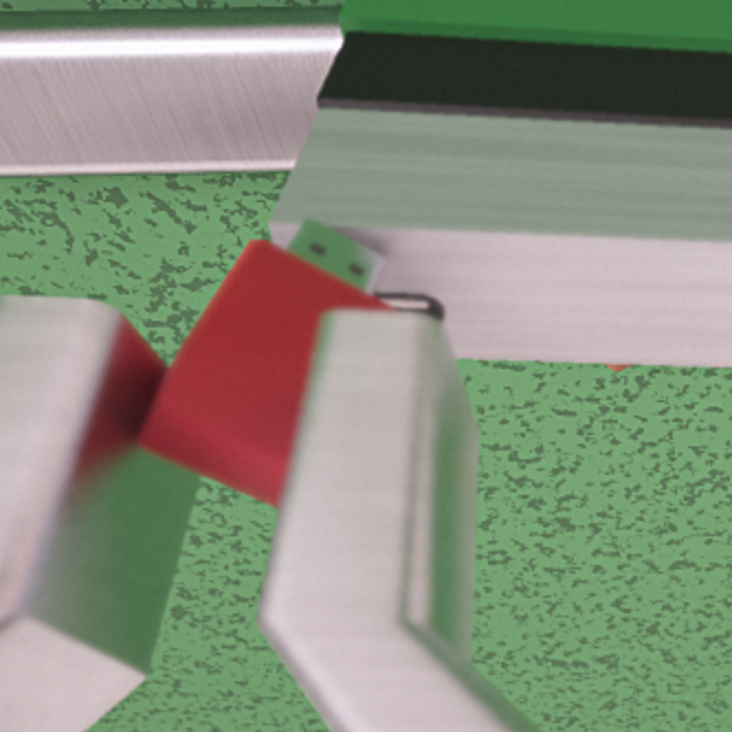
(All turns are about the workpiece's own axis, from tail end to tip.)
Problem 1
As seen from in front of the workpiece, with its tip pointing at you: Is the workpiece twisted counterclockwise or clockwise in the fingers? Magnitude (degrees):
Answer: counterclockwise, 32 deg
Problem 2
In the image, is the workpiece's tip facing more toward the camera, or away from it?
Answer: away
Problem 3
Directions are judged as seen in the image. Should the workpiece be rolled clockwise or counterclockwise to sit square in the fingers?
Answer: counterclockwise
